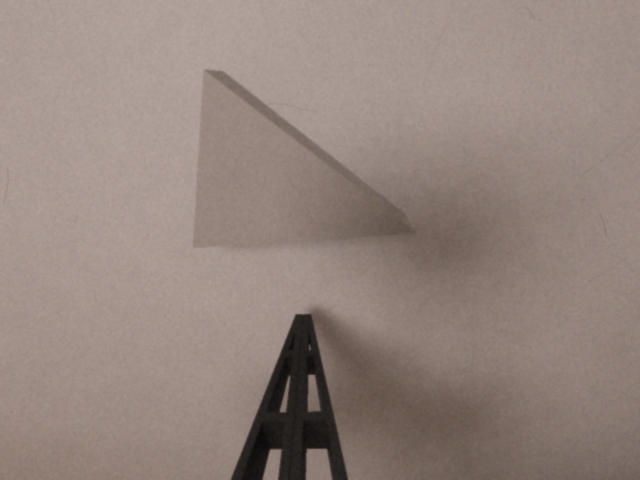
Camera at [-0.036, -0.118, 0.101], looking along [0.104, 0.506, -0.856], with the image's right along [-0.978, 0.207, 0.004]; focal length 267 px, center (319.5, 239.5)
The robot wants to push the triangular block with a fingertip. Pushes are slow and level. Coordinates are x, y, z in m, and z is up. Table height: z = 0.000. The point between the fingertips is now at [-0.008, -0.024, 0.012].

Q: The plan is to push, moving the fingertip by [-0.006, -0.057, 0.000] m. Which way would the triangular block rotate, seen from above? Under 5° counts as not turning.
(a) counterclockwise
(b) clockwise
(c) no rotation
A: c

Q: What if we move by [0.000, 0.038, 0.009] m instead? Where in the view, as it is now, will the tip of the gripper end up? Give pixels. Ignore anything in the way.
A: [320, 383]

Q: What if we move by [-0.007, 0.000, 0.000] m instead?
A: [318, 316]
